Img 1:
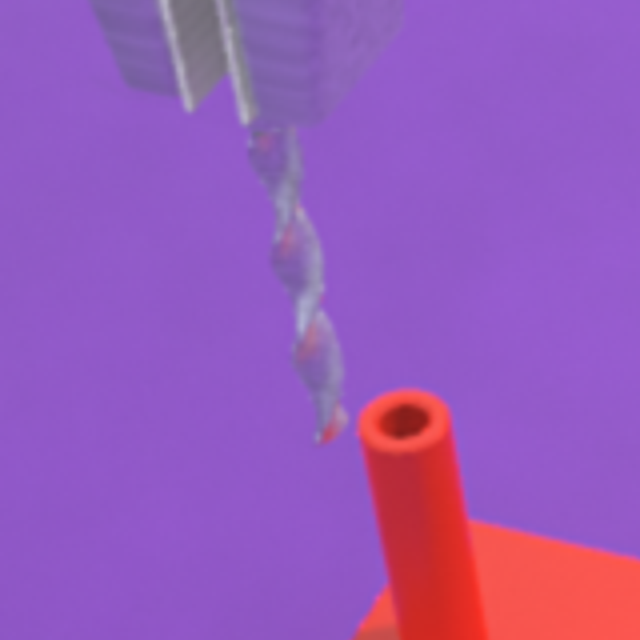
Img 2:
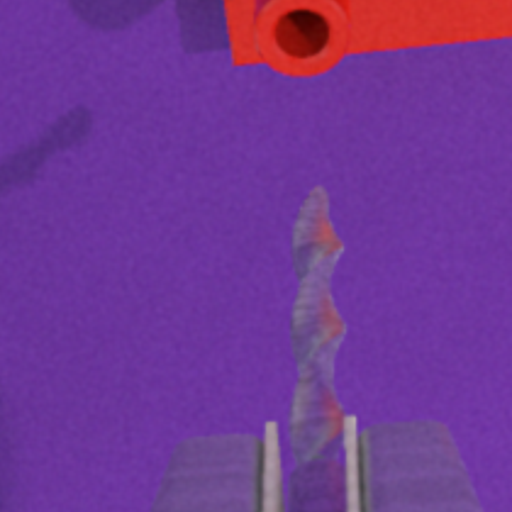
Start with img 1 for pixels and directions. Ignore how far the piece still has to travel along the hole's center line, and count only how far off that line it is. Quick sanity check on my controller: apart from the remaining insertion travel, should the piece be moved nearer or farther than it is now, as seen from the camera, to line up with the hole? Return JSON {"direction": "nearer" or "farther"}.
{"direction": "farther"}
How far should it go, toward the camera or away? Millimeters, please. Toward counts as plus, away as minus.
-11 mm
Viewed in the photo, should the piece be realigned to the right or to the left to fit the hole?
Right
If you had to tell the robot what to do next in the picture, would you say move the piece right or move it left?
I'd say move it right.
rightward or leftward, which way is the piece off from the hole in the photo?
leftward
